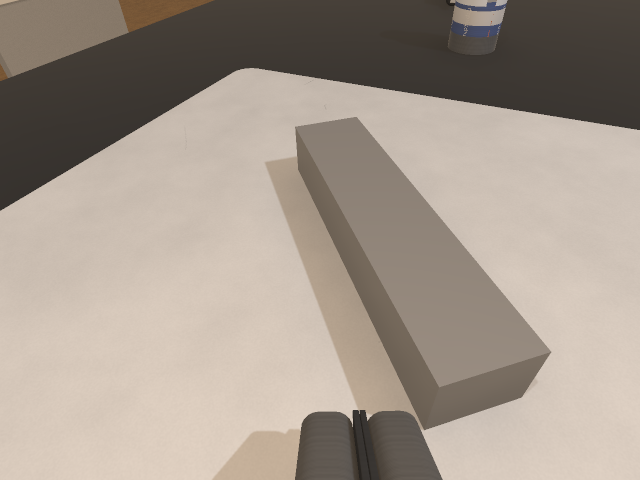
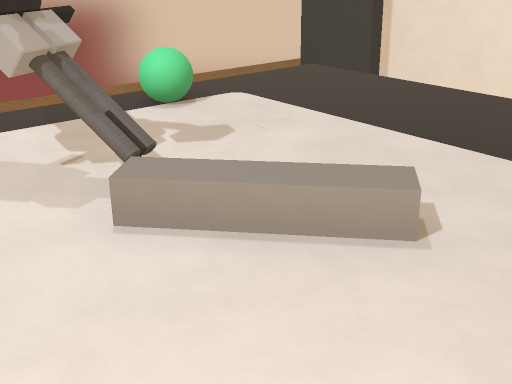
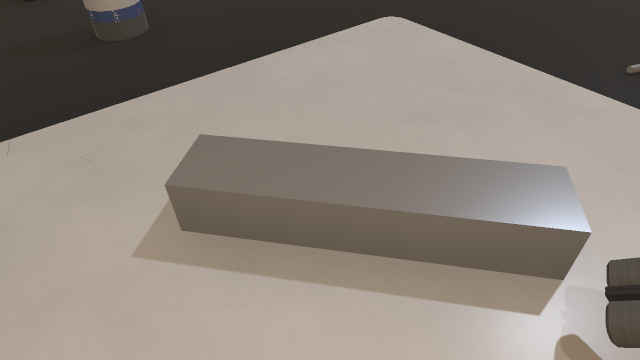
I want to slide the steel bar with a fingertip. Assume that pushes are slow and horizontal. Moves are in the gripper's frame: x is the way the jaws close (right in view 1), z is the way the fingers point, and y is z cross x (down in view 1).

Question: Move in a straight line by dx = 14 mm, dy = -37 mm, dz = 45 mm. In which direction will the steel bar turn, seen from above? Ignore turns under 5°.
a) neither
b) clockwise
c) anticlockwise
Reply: c

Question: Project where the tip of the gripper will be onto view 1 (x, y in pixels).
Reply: (386, 264)

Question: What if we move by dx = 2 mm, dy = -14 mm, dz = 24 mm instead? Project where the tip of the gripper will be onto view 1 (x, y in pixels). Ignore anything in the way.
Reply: (358, 344)

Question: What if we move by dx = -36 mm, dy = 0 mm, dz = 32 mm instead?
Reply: (246, 378)
